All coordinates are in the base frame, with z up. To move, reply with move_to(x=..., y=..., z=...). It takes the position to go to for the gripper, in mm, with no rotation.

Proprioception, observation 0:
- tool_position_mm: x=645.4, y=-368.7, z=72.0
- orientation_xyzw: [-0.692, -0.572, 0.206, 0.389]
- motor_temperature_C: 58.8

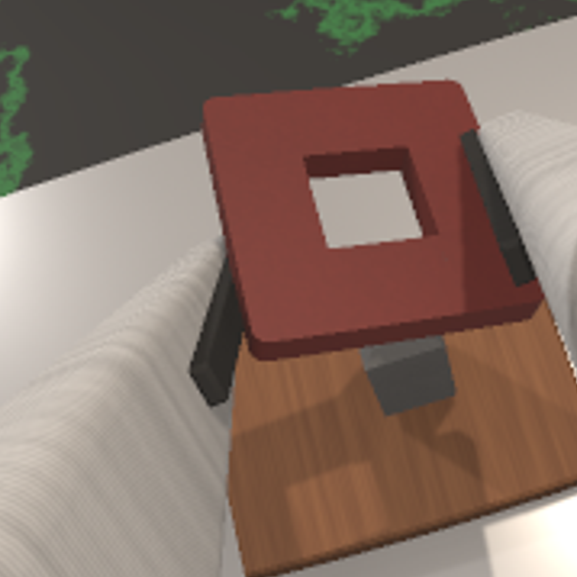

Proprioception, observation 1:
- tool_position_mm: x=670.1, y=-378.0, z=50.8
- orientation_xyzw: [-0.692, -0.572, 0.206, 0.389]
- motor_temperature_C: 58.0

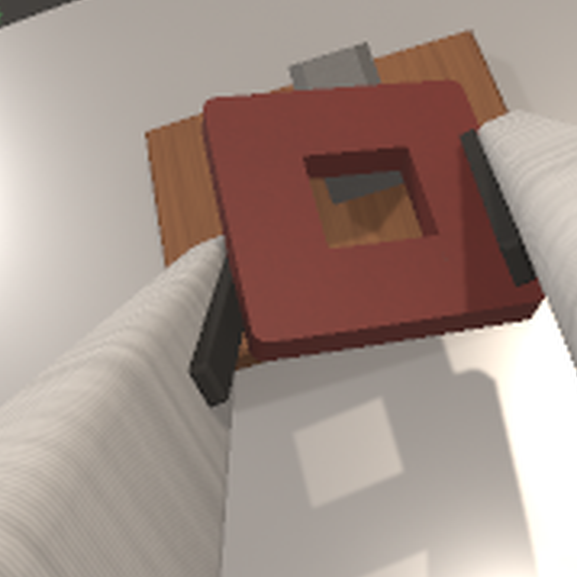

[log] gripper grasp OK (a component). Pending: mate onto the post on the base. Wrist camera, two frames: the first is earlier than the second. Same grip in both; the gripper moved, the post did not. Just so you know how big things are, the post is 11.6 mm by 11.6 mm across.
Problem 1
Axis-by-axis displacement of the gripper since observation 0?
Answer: x=24.7, y=-9.3, z=-21.2
